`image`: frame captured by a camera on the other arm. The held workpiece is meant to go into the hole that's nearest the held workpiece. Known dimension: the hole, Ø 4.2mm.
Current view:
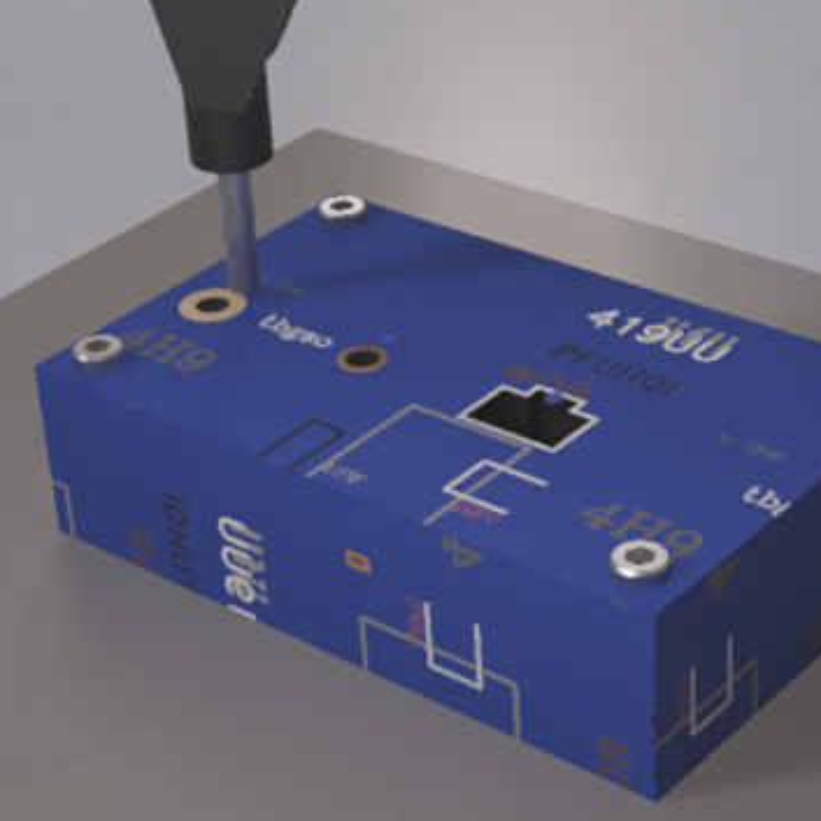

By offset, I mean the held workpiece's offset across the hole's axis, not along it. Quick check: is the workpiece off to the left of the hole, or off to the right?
It's off to the right.
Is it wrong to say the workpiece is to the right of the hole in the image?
No
